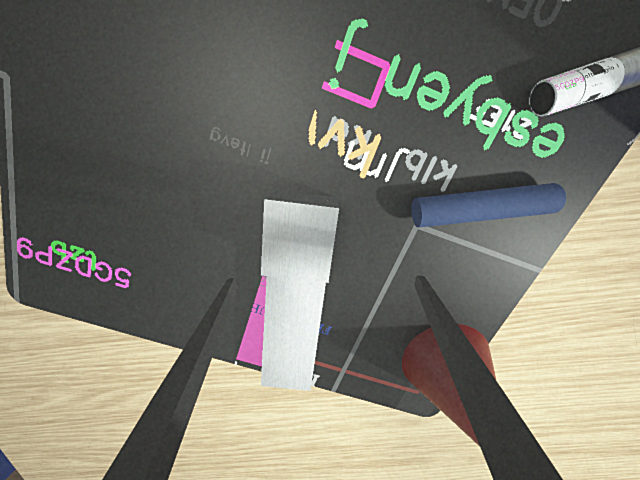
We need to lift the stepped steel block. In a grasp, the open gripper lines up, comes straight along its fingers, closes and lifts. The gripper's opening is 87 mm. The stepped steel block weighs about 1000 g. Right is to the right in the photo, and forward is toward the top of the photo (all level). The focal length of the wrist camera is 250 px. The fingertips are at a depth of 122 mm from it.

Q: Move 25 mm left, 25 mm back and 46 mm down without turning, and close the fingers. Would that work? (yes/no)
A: yes

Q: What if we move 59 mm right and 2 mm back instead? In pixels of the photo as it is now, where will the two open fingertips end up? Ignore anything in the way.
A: (357, 286) and (538, 284)

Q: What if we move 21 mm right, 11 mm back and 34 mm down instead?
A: (289, 271) and (428, 269)

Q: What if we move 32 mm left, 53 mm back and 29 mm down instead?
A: (211, 331) and (341, 330)

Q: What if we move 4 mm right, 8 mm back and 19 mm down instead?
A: (256, 278) and (408, 275)

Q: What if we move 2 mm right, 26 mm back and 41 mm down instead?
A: (263, 287) and (392, 286)

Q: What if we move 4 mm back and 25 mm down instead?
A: (251, 267) and (399, 264)

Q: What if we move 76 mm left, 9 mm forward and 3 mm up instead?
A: (71, 267) and (255, 264)

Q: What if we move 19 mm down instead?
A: (247, 266) and (403, 263)
